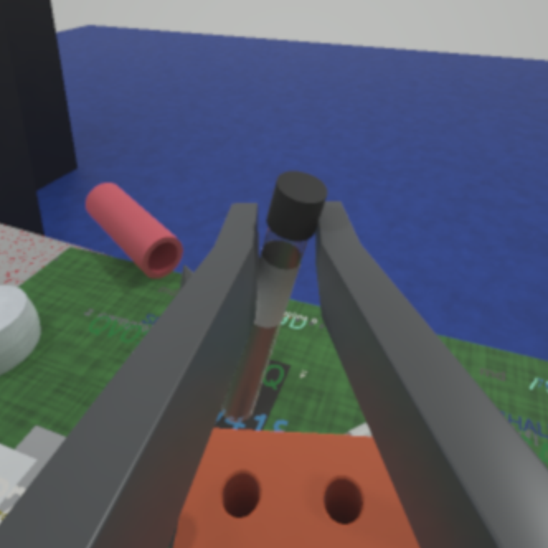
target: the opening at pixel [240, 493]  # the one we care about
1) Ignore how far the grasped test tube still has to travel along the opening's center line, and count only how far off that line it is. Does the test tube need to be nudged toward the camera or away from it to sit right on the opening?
Toward it
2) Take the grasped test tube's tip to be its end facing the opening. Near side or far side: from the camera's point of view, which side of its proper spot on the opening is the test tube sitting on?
Far side
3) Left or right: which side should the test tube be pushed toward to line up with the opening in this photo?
left
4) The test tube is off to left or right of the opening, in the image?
Right
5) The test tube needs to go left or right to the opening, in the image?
Left
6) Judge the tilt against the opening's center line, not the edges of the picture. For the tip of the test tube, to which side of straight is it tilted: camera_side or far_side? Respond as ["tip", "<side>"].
["tip", "camera_side"]
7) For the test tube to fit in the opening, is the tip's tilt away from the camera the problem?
No
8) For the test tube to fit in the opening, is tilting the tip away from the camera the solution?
Yes
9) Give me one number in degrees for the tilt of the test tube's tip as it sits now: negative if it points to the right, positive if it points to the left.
+16°
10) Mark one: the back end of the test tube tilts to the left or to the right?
right
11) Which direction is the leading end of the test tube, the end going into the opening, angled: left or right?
left
